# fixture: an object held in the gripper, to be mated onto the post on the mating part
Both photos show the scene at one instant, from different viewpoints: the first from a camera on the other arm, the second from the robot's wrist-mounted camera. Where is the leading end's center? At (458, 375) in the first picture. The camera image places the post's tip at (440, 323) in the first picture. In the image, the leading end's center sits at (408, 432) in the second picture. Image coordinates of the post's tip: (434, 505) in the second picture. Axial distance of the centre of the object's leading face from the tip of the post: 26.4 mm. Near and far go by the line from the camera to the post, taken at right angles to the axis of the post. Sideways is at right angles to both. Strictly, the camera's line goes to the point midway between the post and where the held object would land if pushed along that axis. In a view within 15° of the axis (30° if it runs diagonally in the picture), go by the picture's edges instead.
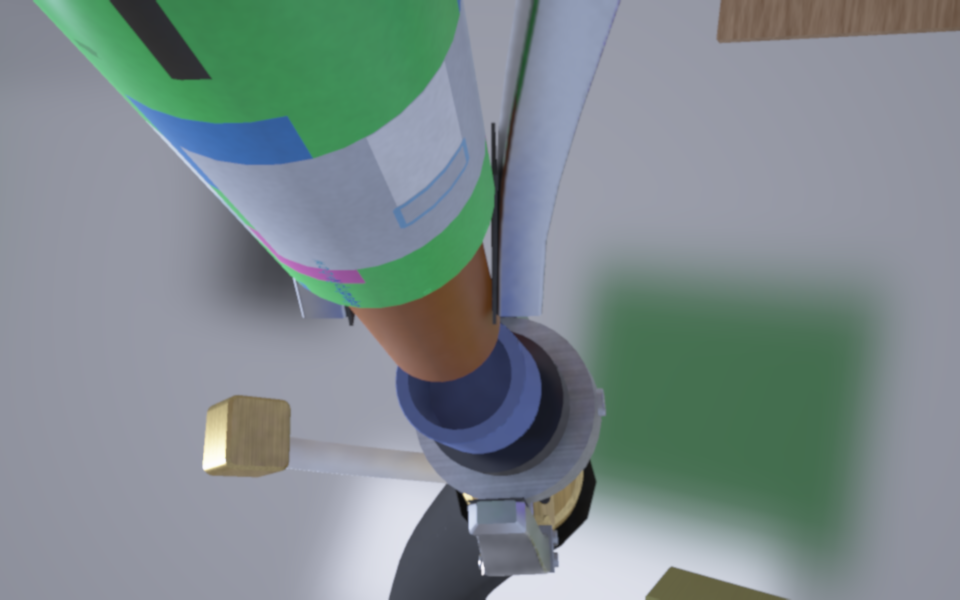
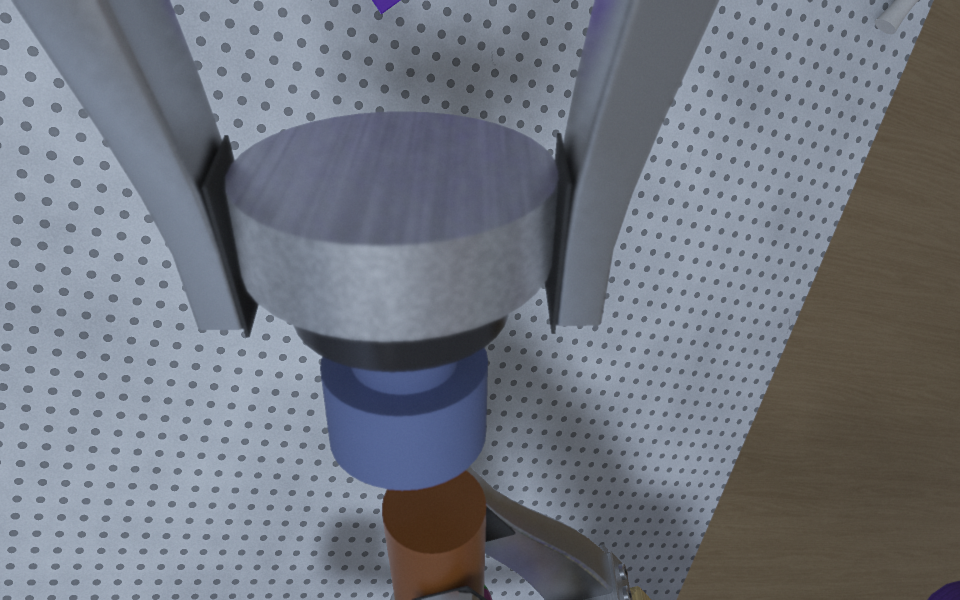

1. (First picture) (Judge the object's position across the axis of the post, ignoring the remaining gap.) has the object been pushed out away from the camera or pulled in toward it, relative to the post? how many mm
pulled in toward the camera, 3.9 mm

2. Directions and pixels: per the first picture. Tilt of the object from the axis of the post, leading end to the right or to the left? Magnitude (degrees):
9.1° left

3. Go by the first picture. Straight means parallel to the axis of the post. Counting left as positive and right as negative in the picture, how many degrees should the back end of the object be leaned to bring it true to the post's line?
9.1°
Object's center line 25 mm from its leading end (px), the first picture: (486, 395)
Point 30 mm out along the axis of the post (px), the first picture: (459, 361)
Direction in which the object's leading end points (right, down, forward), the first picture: [-0.26, -0.30, -0.92]
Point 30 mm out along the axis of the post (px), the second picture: (428, 421)
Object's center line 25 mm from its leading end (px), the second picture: (403, 329)
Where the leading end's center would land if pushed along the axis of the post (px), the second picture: (415, 504)
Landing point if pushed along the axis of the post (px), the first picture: (442, 344)

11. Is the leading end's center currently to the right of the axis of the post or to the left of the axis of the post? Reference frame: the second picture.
Left

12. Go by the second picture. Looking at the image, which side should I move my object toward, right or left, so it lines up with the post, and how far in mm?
Right, 4.2 mm
